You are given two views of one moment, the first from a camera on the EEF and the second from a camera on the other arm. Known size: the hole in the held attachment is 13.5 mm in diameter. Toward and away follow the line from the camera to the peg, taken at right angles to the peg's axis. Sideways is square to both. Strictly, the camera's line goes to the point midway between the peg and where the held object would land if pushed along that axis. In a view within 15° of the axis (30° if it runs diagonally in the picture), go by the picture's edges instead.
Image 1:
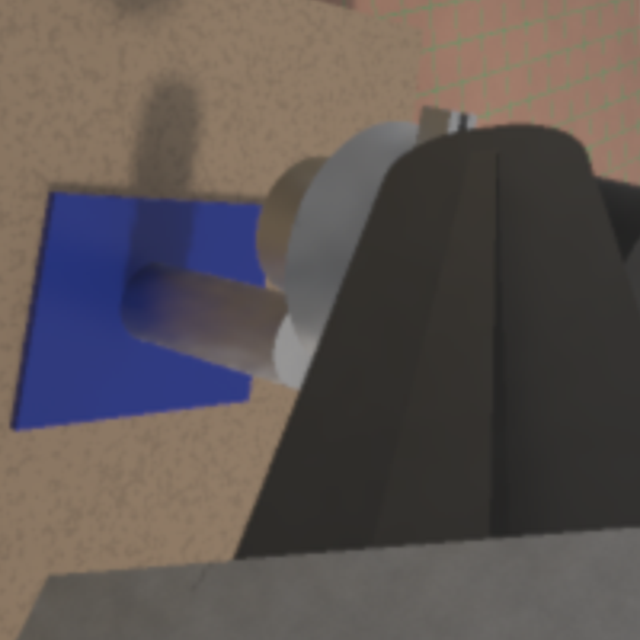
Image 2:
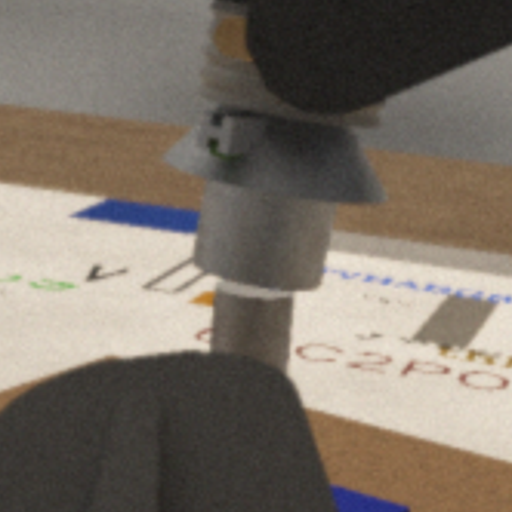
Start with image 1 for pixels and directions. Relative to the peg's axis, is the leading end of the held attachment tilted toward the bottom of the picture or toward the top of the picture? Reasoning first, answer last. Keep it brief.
Leading end at (309, 224)
10 mm back along its center line: (357, 239)
If it were straight, that would be at (362, 234)
The difference has a component of 6.6 px toward the bottom of the picture
At about 7.42 px/mm, that's 6.6 / 7.42 = 0.9 mm
Its back end leans asin(0.9 / 10) = 5° that way, so its leading end points toward the top of the picture
So: up

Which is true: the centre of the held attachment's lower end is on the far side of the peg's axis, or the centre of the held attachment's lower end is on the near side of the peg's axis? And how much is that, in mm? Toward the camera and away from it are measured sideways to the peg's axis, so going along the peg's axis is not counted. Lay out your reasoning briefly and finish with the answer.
Image 1: leading end at (309, 224), peg at (305, 343)
Image 2: leading end at (255, 273), peg at (254, 287)
Let g be the gap along the axis, d the offset away from image 1's camera, and s the offset downward in image 1
s ≈ -16.8 mm
In image 1 it looks -4.1 mm out along the axis: 0.74 g + 0.67 d + 0.04 s = -4.1
In image 2 it looks -0.1 mm across the axis (right is positive): -0.78 d + 0.63 s = -0.1
Solving: g = 7.5 mm, d = -13.4 mm
So: 13.4 mm to the near side

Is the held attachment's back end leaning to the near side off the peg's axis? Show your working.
Leading end at (309, 224)
10 mm back along its center line: (357, 239)
If it were straight, that would be at (362, 234)
The difference has a component of 2.6 px to the near side
At about 4.72 px/mm, that's 2.6 / 4.72 = 0.6 mm
Its back end leans asin(0.6 / 10) = 3° that way, so its leading end points to the far side
So: yes
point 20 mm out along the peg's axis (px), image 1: (406, 372)
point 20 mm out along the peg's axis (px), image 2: (265, 169)
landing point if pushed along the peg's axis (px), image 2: (251, 320)
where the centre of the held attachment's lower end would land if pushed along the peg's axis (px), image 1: (273, 217)

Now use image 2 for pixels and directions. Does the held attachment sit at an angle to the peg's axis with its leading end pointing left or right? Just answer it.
left

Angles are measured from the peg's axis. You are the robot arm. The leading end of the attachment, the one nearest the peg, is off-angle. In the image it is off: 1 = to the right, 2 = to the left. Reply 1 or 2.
2
